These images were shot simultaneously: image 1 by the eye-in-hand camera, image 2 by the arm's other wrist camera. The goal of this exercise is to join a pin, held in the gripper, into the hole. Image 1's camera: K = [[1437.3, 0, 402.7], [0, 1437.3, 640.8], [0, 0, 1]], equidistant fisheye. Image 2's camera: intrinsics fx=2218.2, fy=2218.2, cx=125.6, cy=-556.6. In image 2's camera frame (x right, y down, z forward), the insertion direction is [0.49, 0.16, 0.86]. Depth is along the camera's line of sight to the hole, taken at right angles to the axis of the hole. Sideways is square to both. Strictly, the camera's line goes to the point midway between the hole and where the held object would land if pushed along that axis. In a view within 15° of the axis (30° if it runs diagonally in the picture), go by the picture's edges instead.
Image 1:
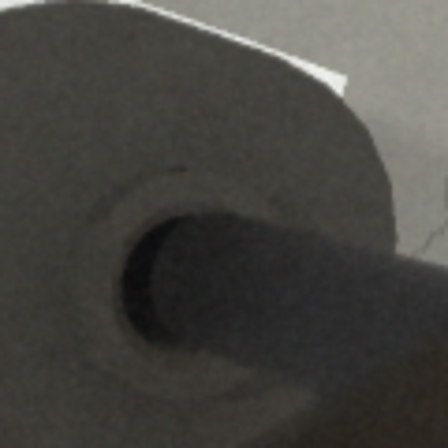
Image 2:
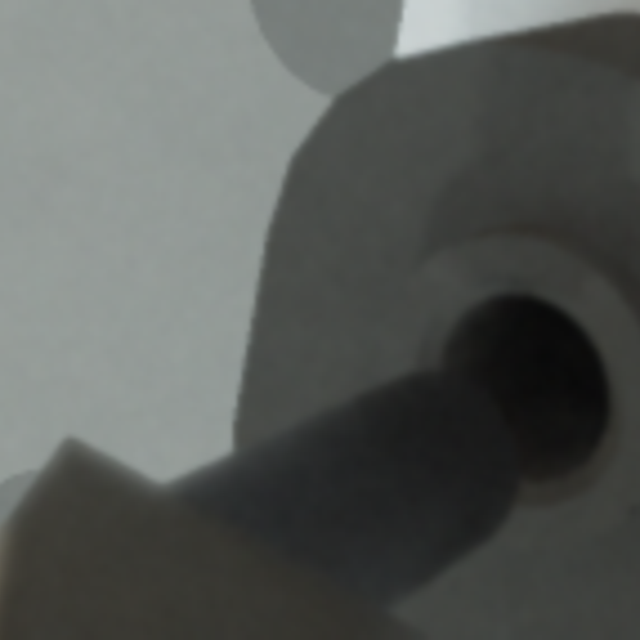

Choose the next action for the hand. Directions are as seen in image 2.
Swing the pin's back end 2° to the far side, pivoting on its leading end. Shift the pin 1 mm toward the top of the picture and 2 mm to the near side. Then slide it straight in.
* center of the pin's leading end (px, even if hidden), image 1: (211, 277)
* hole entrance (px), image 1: (192, 286)
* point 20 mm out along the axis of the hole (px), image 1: (353, 338)
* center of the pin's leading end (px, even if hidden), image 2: (441, 458)
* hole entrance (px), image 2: (517, 390)
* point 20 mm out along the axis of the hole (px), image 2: (336, 498)
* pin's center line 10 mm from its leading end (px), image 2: (353, 508)
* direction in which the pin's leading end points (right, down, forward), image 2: [0.47, 0.20, 0.86]
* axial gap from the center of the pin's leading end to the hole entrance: 6 mm
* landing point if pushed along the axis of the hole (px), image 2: (494, 425)
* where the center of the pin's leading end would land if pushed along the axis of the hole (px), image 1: (168, 265)

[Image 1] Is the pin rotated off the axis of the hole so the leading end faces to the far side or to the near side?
near side

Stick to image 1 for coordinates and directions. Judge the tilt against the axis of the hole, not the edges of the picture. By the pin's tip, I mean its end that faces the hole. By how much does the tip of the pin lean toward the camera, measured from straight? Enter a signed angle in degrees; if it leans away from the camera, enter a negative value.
2°
